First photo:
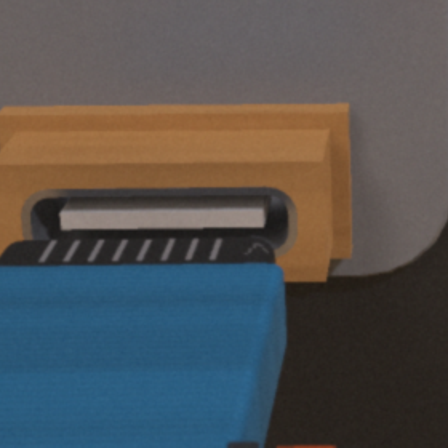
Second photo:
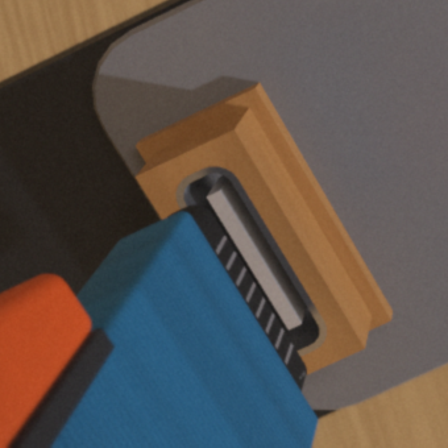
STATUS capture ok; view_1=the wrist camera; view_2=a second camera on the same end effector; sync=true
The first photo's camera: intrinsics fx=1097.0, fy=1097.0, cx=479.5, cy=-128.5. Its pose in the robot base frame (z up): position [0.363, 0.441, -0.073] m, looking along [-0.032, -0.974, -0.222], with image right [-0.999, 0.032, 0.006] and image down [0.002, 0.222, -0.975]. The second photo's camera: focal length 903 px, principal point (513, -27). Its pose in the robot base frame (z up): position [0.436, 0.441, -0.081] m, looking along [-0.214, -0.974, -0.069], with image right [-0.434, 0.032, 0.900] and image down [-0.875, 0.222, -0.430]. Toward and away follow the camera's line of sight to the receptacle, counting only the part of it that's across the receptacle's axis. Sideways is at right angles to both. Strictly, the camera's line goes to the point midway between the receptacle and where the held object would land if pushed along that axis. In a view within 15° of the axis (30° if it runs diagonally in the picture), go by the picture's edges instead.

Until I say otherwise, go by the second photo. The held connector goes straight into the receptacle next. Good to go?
Yes. It's lined up and straight, so slide it straight in.
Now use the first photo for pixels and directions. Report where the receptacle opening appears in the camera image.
(160, 224)
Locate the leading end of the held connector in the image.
(140, 266)
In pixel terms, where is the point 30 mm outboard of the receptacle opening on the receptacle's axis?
(64, 428)
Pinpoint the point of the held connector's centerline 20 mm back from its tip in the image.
(73, 408)
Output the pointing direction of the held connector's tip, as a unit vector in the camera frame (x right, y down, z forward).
[-0.03, -0.22, 0.97]
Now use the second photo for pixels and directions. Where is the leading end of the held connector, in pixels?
(237, 299)
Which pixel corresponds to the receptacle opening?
(253, 265)
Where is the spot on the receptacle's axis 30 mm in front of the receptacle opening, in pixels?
(174, 433)
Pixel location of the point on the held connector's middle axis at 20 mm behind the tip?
(182, 417)
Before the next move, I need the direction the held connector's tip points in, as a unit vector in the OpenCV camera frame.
[-0.03, -0.22, 0.97]
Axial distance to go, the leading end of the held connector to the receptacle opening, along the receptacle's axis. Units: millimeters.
7.7 mm
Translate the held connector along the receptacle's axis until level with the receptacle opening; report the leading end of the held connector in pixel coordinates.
(253, 265)
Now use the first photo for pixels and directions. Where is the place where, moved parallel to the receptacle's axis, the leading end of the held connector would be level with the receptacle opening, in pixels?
(160, 224)
